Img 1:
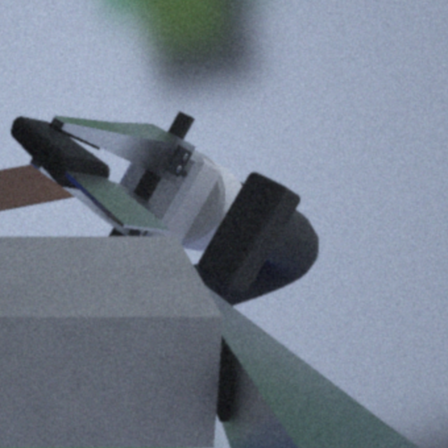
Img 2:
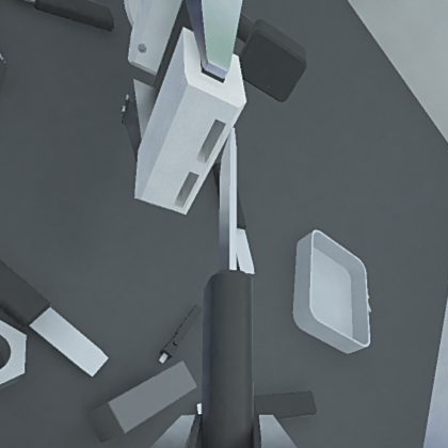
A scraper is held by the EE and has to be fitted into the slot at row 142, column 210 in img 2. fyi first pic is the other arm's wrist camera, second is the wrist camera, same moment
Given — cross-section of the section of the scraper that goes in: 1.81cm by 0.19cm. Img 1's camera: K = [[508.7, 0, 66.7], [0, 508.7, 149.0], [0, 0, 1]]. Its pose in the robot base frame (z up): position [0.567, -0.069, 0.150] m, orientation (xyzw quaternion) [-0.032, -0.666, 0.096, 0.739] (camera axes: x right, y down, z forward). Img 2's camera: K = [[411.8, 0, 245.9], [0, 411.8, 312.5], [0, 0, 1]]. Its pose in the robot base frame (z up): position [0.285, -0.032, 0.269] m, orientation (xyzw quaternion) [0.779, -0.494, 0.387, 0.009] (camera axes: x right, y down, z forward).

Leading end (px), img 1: x=147, y=229
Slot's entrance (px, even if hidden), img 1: x=89, y=256
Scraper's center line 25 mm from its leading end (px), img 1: x=112, y=199
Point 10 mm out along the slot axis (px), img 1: x=88, y=241
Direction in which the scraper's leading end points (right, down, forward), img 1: [0.35, 0.28, -0.90]
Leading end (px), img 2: x=227, y=143
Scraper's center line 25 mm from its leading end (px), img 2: x=227, y=209
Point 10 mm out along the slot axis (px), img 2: x=211, y=157
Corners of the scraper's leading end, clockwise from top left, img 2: x=231, y=127, x=234, y=127, x=224, y=157, x=221, y=157
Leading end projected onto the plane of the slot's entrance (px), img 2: x=222, y=99
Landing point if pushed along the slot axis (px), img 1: x=164, y=269
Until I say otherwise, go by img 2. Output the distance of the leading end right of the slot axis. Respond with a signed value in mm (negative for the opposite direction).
6.6
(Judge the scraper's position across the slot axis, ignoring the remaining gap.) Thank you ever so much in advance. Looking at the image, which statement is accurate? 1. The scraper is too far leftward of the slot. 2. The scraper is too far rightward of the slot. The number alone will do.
2
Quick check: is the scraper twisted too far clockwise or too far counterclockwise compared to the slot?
counterclockwise
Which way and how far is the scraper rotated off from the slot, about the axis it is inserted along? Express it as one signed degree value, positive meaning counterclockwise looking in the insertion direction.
+15.5°
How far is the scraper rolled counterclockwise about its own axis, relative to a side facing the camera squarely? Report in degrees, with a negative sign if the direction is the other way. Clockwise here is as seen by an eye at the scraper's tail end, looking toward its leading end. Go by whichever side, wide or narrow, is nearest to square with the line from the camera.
-11.5
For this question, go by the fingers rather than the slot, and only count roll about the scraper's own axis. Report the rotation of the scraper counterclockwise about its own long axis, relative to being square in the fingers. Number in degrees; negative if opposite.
-14.2
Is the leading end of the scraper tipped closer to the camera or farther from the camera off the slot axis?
Closer
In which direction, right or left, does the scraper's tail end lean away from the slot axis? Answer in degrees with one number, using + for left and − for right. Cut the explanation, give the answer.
5.6
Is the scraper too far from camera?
No
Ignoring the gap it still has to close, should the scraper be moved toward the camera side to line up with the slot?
No
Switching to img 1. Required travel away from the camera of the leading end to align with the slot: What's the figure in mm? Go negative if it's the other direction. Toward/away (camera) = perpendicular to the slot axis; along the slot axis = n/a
-8.3
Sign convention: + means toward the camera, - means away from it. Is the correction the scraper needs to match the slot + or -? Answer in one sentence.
The correction is +.
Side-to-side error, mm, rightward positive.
17.1 mm
